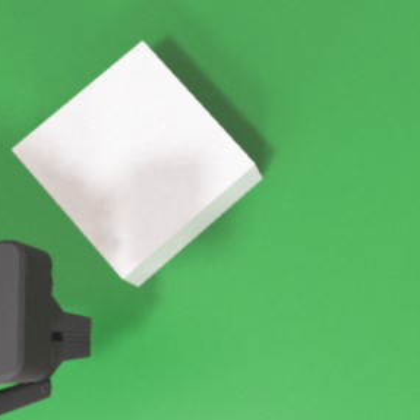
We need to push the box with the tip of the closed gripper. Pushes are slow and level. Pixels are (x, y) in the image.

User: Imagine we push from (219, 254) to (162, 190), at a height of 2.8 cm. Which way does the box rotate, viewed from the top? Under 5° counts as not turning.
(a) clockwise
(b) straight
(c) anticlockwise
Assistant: b
